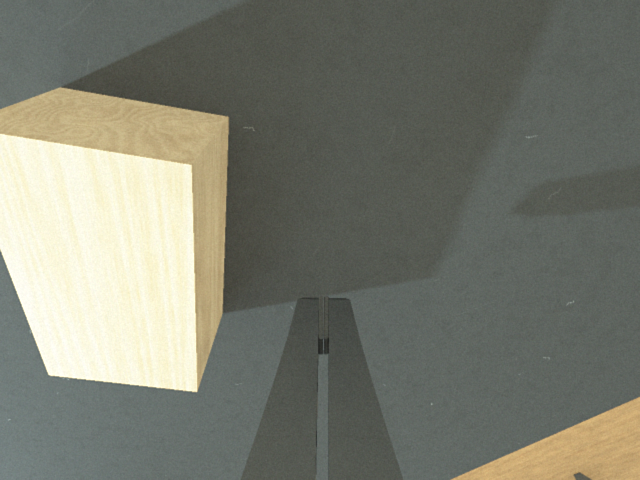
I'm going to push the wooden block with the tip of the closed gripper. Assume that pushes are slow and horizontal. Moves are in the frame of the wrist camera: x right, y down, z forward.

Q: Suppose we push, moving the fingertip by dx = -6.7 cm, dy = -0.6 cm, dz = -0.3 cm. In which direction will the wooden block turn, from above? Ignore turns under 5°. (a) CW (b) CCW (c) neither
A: a
